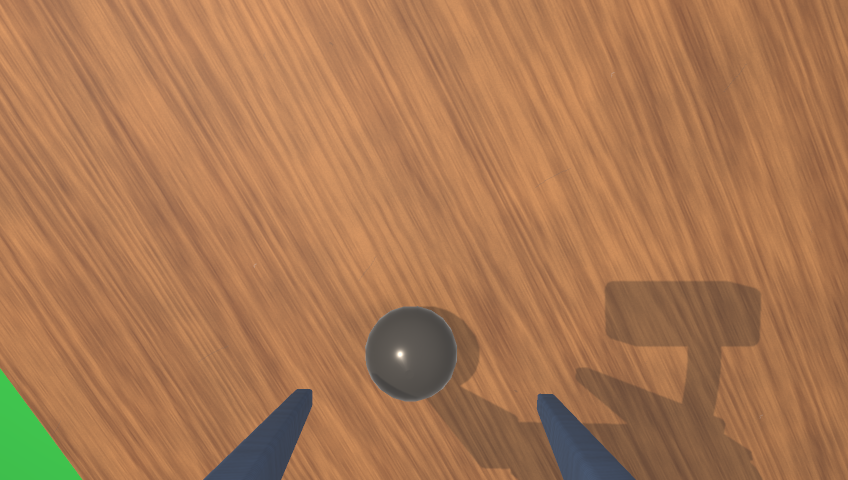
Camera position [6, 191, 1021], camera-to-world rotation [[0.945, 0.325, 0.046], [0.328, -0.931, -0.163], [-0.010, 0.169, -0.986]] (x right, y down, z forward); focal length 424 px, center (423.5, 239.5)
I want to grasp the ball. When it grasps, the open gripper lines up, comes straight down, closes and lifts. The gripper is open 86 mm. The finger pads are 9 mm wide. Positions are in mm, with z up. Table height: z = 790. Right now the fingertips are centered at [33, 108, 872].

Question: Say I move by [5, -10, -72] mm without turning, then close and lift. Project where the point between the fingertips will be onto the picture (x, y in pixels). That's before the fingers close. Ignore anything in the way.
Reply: [427, 348]

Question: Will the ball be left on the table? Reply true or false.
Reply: false
